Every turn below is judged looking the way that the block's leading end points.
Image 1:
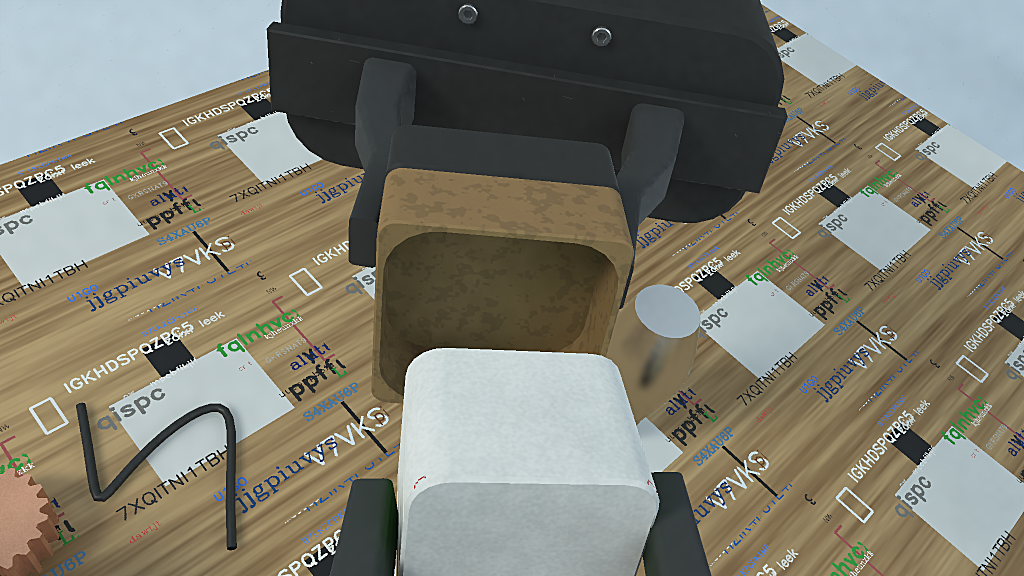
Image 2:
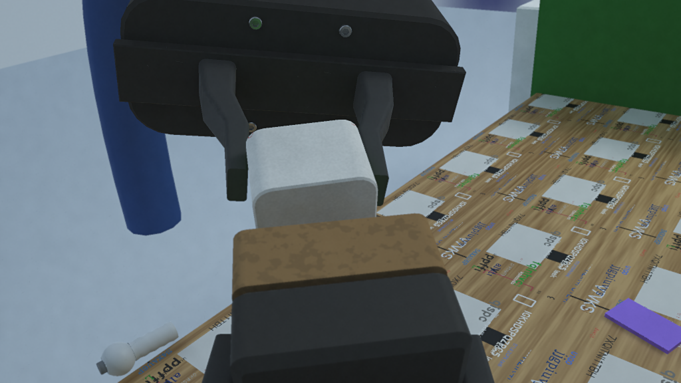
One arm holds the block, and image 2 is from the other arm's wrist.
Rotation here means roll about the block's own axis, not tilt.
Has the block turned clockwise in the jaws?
Yes

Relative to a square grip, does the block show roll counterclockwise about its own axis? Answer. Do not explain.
No

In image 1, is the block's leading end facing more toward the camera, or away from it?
Away
